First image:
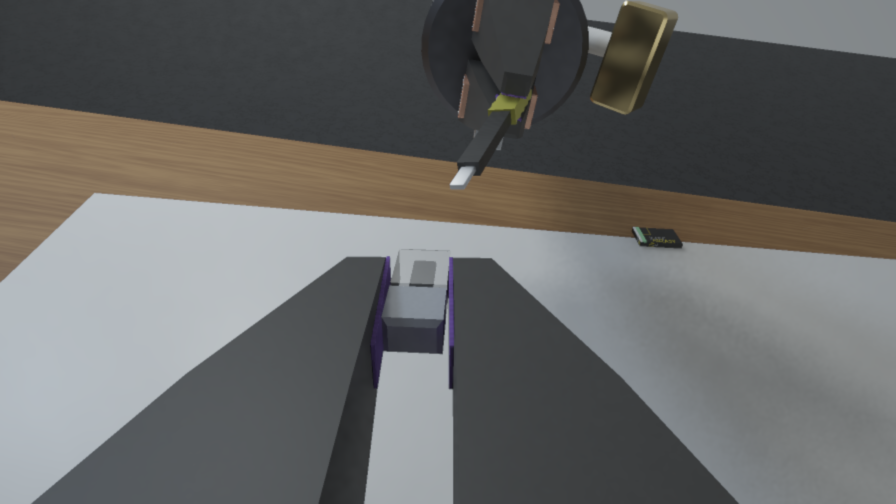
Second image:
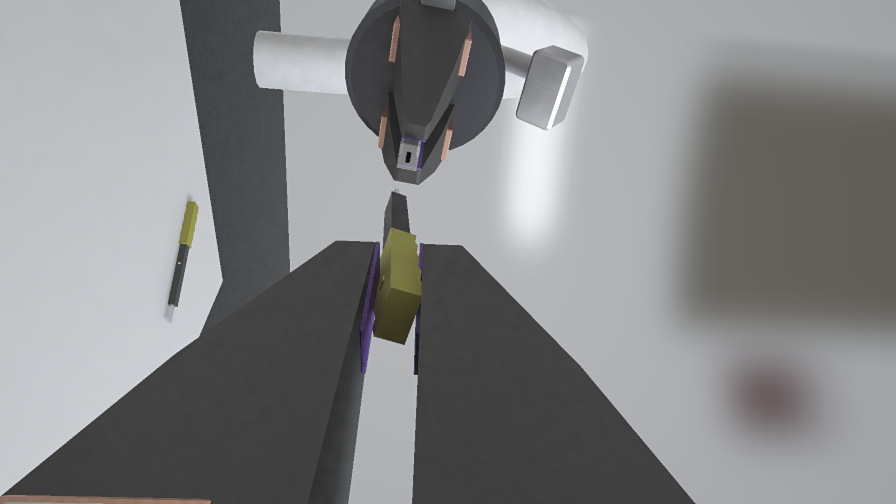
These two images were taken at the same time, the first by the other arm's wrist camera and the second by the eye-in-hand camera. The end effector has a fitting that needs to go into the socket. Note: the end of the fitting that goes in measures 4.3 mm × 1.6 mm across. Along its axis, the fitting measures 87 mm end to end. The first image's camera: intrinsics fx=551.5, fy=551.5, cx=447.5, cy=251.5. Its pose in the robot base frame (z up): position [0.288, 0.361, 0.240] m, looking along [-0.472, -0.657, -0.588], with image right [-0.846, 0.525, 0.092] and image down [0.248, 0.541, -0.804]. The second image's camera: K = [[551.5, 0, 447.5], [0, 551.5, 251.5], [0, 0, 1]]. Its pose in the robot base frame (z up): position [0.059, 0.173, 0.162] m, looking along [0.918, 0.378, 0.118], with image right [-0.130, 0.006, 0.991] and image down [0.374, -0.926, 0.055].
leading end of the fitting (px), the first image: (457, 187)
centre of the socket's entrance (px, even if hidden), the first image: (425, 264)
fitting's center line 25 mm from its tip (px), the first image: (480, 150)
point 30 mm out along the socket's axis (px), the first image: (435, 201)
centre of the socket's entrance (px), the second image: (408, 157)
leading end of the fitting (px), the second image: (395, 195)
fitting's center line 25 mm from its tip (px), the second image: (395, 216)
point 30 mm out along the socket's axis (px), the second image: (401, 191)
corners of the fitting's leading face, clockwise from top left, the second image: (394, 187), (399, 189), (395, 202), (390, 200)
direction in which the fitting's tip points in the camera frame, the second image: [-0.10, -0.32, 0.94]
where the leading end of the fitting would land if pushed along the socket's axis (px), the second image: (406, 144)
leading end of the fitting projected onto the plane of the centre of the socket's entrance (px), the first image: (448, 272)
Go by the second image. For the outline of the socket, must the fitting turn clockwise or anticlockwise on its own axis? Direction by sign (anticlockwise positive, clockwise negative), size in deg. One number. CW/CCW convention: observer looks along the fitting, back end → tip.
9
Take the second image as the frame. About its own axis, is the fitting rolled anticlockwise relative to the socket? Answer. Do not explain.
no
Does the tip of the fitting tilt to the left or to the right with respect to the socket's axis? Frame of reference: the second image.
left
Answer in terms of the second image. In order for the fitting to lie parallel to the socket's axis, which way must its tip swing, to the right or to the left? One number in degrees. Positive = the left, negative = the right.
-3
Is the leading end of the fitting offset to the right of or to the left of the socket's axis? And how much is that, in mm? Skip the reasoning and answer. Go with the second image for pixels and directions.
1.8 mm left
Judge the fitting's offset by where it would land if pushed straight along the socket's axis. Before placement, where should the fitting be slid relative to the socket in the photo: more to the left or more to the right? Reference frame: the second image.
It should be slid more to the right.
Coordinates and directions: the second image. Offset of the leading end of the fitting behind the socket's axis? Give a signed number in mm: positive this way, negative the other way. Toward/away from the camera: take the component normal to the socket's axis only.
-4.8
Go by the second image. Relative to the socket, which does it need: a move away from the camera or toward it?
away
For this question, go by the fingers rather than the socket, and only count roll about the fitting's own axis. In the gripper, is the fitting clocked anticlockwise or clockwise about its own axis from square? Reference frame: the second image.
clockwise
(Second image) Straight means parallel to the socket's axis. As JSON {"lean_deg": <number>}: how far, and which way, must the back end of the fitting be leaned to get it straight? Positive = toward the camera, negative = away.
{"lean_deg": -14}
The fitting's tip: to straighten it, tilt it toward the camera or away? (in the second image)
Toward, by 14°.
